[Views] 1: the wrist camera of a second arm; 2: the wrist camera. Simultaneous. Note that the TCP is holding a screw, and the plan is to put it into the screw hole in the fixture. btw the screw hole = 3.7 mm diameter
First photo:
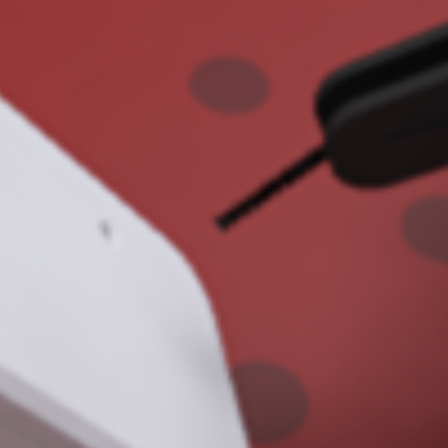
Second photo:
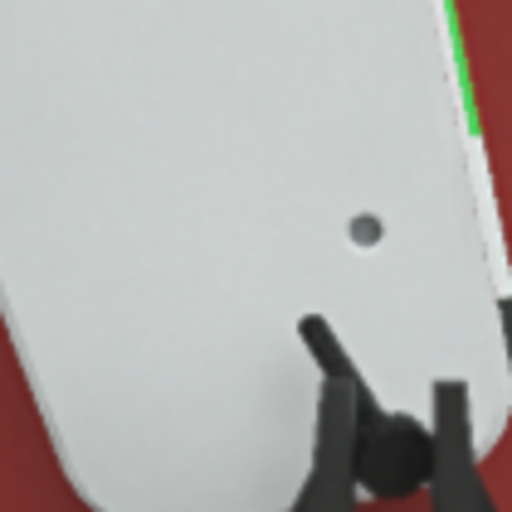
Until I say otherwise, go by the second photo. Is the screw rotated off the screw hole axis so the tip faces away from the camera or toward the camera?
toward
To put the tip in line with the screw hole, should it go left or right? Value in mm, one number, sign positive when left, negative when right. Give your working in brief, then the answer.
Tip at [311, 325], screw hole at [365, 233]
Gap along the axis ≈ 15.3 mm
Pushed straight in, it lands at [318, 274]
Its miss has a component of 41.6 px left
Scale that way ≈ 9.46 px/mm
Offset = 41.6 / 9.46 = 4.4 mm
So: -4.4
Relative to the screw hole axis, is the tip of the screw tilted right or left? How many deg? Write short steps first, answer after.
Tip at [311, 325]
20 mm back along its center line: [375, 427]
If it were straight, that would be at [298, 411]
The difference has a component of 78.1 px right
At about 11.84 px/mm, that's 78.1 / 11.84 = 6.6 mm
Its rear end leans asin(6.6 / 20) = 19° that way, so its tip points left
So: 19° left
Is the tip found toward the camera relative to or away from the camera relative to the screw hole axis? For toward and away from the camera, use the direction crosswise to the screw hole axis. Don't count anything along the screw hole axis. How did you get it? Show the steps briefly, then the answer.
The second photo: tip at [311, 325], screw hole at [365, 233]
The first photo: tip at [217, 226], screw hole at [109, 233]
Let g be the gap along the axis, d the offset away from the second photo's camera, and s the offset to the right in the second photo
s ≈ -4.4 mm
In the second photo it looks 9.2 mm out along the axis: 0.3 g + 0.95 d + 0.05 s = 9.2
In the first photo it looks 13.8 mm out along the axis: 0.94 g + 0.17 d + 0.3 s = 13.8
Solving: g = 15.2 mm, d = 5.1 mm
So: away
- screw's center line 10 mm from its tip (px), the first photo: [275, 185]
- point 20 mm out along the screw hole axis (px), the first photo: [225, 168]
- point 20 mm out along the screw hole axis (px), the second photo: [361, 298]
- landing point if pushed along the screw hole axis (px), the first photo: [128, 275]
